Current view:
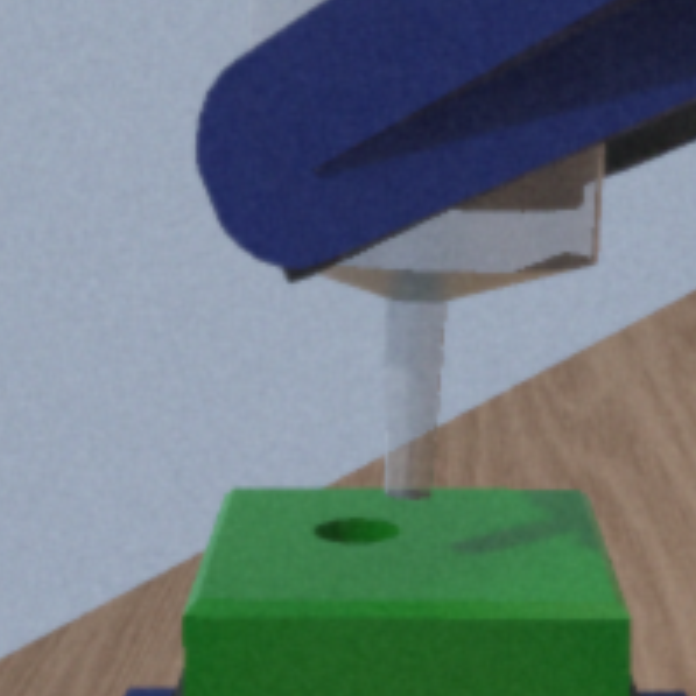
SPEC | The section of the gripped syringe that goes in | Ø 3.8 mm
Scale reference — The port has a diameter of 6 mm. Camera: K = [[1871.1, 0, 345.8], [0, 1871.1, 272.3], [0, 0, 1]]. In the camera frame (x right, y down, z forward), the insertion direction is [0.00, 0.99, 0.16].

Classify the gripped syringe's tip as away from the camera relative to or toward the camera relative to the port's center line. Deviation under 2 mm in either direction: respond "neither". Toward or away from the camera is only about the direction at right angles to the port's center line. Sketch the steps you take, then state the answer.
Leading end at [408, 494], port at [356, 530]
Gap along the axis ≈ 4.6 mm
Pushed straight in, it lands at [408, 561]
Its miss has a component of 30.7 px toward the camera
Scale that way ≈ 4.47 px/mm
Offset = 30.7 / 4.47 = 6.9 mm
=> Toward
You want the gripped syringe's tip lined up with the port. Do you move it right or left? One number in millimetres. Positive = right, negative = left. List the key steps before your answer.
Leading end at [408, 494], port at [356, 530]
Gap along the axis ≈ 4.6 mm
Pushed straight in, it lands at [408, 561]
Its miss has a component of 51.4 px right
Scale that way ≈ 14.82 px/mm
Offset = 51.4 / 14.82 = 3.5 mm
=> -3.5
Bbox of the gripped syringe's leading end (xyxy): [385, 489, 431, 499]
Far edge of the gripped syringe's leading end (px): [408, 489]
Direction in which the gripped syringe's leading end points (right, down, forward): [-0.04, 0.99, 0.10]
